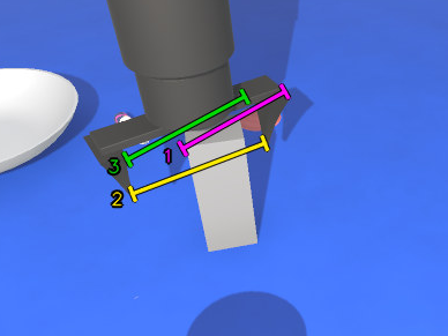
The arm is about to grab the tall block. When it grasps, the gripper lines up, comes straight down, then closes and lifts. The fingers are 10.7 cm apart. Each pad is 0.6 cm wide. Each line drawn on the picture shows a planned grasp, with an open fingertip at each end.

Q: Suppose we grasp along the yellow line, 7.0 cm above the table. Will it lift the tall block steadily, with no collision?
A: Yes
